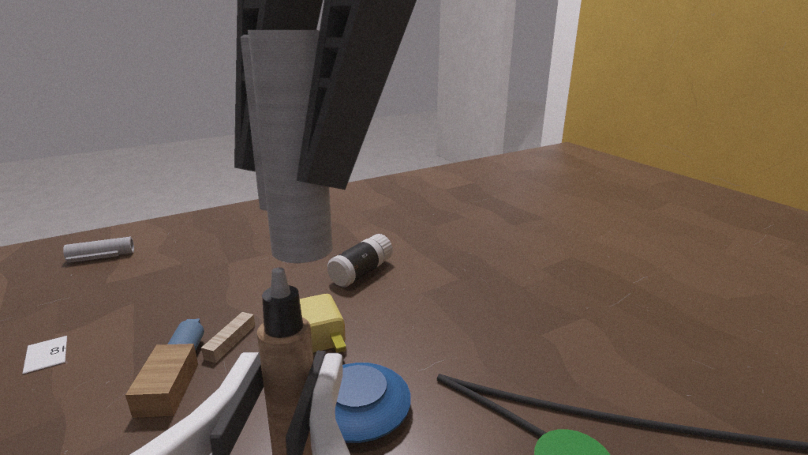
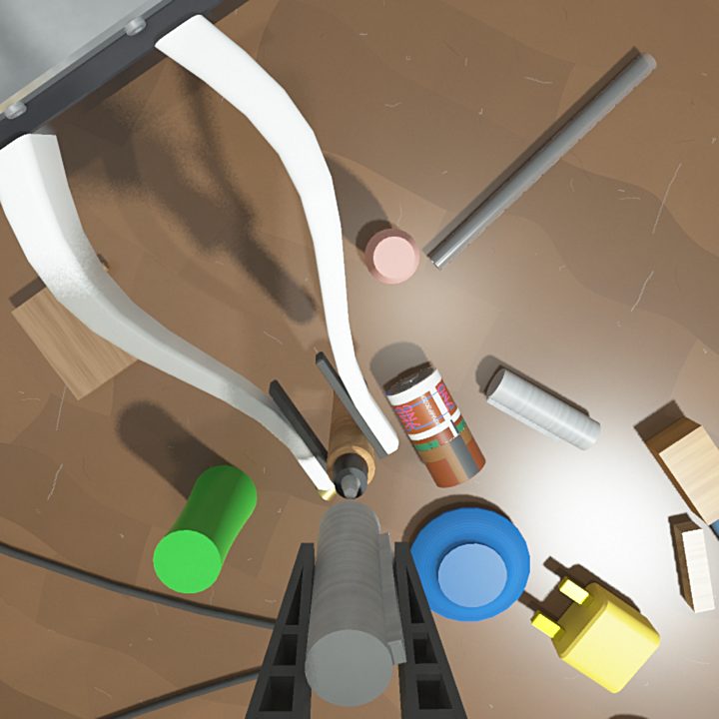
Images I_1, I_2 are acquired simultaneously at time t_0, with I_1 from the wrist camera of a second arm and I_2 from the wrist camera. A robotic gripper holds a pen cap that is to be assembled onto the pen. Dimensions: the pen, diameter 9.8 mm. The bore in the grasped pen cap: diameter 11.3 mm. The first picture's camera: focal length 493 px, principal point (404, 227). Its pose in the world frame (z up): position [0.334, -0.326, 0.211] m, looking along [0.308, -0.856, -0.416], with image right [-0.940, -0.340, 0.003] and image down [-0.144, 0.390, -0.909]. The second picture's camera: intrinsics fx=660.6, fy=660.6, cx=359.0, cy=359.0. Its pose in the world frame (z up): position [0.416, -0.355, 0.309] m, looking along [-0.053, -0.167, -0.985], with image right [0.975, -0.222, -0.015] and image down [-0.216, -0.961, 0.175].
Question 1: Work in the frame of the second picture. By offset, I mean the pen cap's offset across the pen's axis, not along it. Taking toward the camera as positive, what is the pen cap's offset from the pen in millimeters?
-8.5 mm
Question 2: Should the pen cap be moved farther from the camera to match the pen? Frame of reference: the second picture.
No
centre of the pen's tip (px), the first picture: (278, 270)
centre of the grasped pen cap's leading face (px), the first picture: (302, 250)
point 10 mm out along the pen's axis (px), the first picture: (274, 232)
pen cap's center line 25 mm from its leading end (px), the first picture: (294, 154)
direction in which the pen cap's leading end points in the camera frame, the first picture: [0.00, 0.93, 0.37]
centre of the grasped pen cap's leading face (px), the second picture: (349, 528)
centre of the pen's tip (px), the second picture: (350, 493)
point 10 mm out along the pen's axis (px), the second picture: (350, 511)
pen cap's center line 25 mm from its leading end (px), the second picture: (349, 583)
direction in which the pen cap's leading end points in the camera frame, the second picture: [-0.01, -0.22, 0.98]
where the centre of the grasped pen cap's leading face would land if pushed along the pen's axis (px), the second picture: (349, 525)
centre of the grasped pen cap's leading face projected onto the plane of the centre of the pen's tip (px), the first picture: (303, 257)
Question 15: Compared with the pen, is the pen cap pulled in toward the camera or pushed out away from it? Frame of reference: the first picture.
Pushed out
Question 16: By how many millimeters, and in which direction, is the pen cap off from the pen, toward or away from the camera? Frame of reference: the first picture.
5.6 mm away from the camera
